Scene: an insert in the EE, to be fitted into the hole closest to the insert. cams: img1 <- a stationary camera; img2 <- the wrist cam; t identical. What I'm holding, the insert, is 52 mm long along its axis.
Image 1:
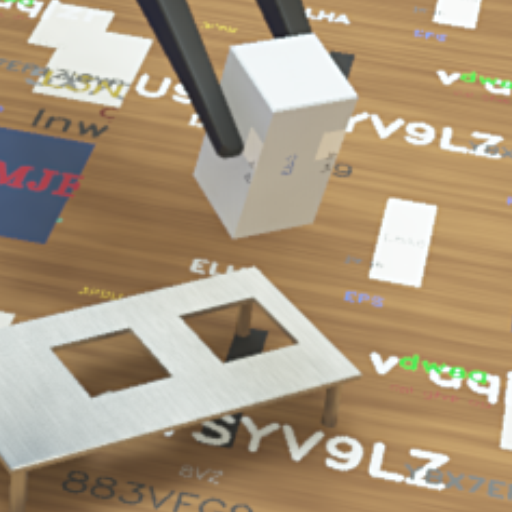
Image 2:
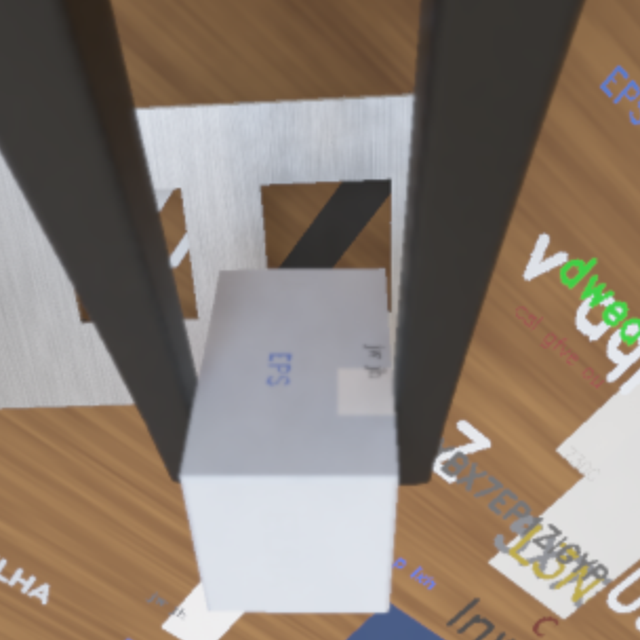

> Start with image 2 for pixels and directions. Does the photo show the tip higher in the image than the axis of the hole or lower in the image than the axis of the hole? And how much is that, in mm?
3.4 mm lower

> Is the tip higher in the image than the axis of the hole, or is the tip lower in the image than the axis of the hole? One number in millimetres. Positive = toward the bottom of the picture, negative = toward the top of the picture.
3.4

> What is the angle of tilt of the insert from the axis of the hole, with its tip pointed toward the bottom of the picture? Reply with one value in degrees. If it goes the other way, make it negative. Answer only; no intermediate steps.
-15
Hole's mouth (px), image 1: (238, 329)
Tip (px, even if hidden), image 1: (252, 200)
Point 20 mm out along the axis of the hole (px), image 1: (245, 277)
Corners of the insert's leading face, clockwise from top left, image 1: (195, 177), (270, 163), (309, 223), (233, 238)
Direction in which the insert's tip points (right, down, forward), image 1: [-0.20, 0.61, 0.76]
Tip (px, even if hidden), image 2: (305, 339)
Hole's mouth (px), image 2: (328, 251)
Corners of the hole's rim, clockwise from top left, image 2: (259, 184), (391, 178), (391, 312), (270, 316)
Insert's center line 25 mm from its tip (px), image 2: (300, 428)
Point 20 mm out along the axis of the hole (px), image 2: (326, 274)
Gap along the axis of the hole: 50.6 mm
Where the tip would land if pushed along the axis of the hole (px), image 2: (315, 266)
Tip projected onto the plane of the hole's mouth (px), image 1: (235, 336)
